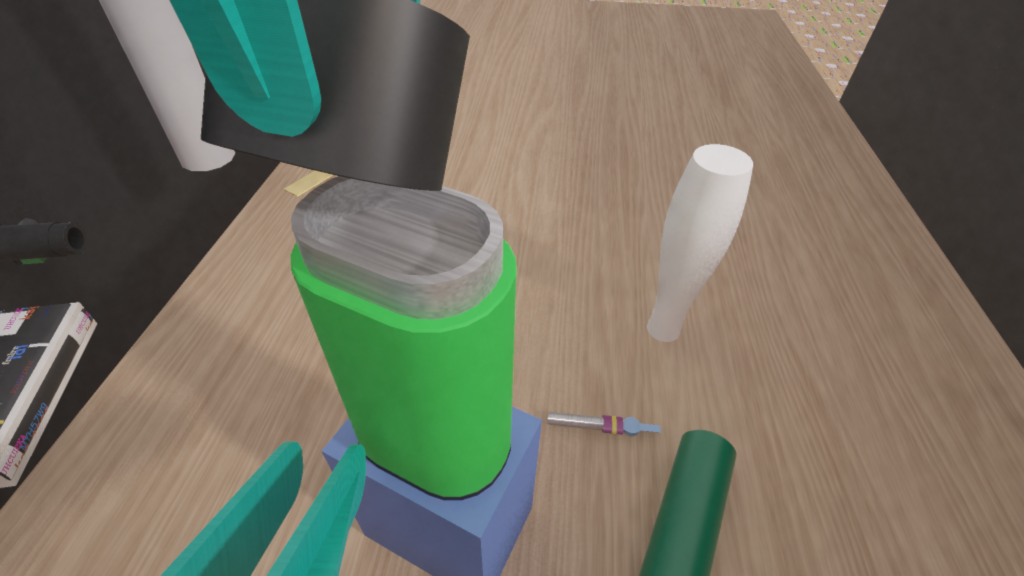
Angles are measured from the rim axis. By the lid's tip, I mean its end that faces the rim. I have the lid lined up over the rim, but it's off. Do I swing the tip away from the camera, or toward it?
Away from the camera.
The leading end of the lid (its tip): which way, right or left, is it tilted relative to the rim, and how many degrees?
Left, 21°
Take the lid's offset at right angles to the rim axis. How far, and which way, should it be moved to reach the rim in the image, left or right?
13.4 mm right
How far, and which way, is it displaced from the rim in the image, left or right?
13.4 mm left
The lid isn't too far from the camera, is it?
Yes, it is.
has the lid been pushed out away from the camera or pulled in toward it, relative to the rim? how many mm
pushed out away from the camera, 11.1 mm
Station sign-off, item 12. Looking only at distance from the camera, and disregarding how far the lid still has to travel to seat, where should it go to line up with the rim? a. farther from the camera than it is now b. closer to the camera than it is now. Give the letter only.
b
